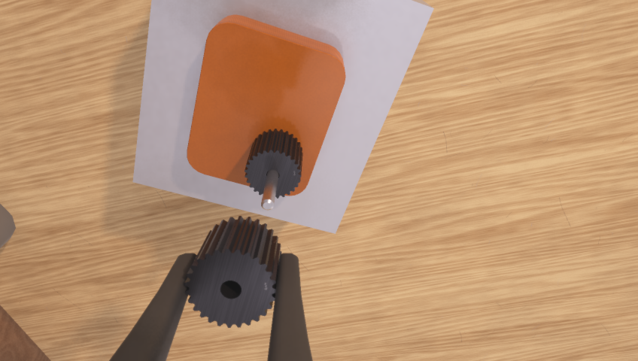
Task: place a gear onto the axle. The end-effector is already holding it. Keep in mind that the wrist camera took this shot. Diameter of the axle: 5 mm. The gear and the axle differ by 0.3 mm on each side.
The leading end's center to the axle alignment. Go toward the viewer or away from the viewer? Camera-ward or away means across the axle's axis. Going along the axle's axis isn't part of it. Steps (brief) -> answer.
Leading end at x=242, y=251, axle at x=267, y=206
Gap along the axis ≈ 30.7 mm
Pushed straight on, it lands at x=255, y=197
Its miss has a component of 6.2 px toward the viewer
Scale that way ≈ 2.14 px/mm
Offset = 6.2 / 2.14 = 2.9 mm
So: Away
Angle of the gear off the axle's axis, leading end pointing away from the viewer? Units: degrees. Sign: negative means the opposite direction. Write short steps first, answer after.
If it were straight, the gear would be seen about 42° from end-on
It's seen about 29° from end-on
Its back end leans 42 - 29 = 13° toward the viewer, so its leading end points away from the viewer
So: 13
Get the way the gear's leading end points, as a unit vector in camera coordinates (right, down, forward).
[-0.02, -0.32, 0.95]
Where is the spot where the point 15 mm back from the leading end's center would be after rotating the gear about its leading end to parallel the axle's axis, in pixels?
x=234, y=286
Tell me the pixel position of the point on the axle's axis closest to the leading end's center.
x=256, y=260
